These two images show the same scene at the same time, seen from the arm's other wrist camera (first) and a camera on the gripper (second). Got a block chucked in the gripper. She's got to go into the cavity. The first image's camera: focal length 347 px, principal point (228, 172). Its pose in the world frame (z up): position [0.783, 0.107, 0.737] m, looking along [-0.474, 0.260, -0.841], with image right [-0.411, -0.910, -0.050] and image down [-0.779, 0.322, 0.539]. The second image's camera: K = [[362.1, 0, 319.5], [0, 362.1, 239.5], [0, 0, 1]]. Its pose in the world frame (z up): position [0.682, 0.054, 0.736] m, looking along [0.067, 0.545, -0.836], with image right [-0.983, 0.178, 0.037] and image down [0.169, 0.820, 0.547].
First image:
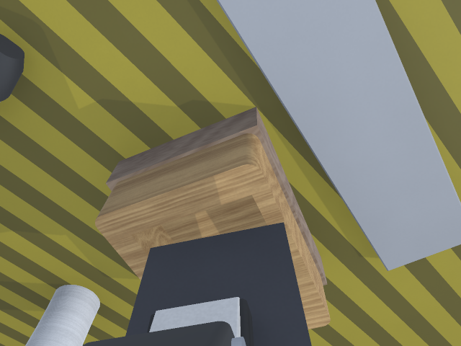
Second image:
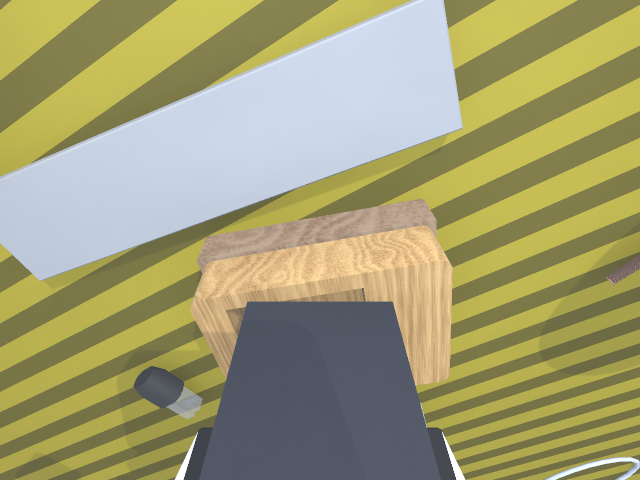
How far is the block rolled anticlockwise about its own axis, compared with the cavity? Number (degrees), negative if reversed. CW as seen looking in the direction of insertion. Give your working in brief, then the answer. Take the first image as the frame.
Across its leading end, its midline runs from (174, 291) to (291, 270)
Matched to the cavity, that would run from (178, 298) to (289, 263)
So it's rolled about 10° clockwise
So: -10
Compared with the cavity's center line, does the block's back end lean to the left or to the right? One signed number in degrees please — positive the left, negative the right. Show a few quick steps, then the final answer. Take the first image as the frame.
Leading end at (231, 281)
10 mm back along its center line: (232, 305)
If it were straight, that would be at (230, 306)
The difference has a component of 1.5 px to the right
At about 3.11 px/mm, that's 1.5 / 3.11 = 0.5 mm
Its back end leans asin(0.5 / 10) = 3° that way, so its leading end points to the left
So: -3
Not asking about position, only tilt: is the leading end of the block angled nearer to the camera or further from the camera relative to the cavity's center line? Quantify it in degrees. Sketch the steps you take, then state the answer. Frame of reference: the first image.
Leading end at (231, 281)
10 mm back along its center line: (232, 305)
If it were straight, that would be at (230, 306)
The difference has a component of 1.1 px nearer to the camera
At about 1.97 px/mm, that's 1.1 / 1.97 = 0.6 mm
Its back end leans asin(0.6 / 10) = 3° that way, so its leading end points further from the camera
So: 3 deg further
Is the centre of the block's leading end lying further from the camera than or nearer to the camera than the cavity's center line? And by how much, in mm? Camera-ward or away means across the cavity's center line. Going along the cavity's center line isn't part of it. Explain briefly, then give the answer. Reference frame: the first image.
The first image: leading end at (231, 281), cavity at (217, 260)
The second image: leading end at (320, 351), cavity at (307, 345)
Let g be the gap along the axis, d the offset away from the first image's camera, and s the offset to the right in the first image
s ≈ 5.5 mm
In the first image it looks 6.4 mm out along the axis: 0.73 g + 0.68 d - 0.02 s = 6.4
In the second image it looks 4.0 mm across the axis (right is positive): 0.96 d + 0.29 s = 4.0
Solving: g = 6.6 mm, d = 2.5 mm
So: 2.5 mm further
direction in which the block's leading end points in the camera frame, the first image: [0.00, -0.50, 0.87]
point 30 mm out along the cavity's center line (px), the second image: (308, 429)
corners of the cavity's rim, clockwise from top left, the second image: (225, 310), (363, 287), (376, 375), (262, 392)
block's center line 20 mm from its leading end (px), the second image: (319, 405)
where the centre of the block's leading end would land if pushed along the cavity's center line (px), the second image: (319, 336)
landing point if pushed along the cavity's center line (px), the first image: (232, 267)
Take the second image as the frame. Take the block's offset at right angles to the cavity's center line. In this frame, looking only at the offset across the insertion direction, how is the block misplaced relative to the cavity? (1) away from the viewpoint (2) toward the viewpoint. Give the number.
2
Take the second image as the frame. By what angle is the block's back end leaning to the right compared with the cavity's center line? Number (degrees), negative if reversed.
-2
